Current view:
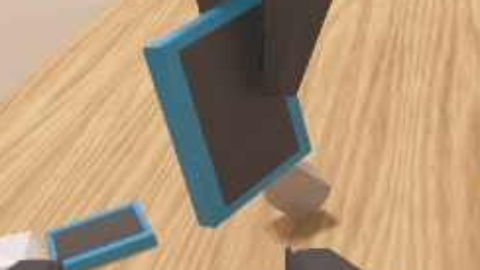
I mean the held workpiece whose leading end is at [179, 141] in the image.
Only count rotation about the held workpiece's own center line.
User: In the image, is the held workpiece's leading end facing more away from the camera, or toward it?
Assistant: toward
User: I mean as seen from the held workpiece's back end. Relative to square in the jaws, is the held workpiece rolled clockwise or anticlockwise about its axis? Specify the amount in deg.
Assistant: clockwise, 1.8°
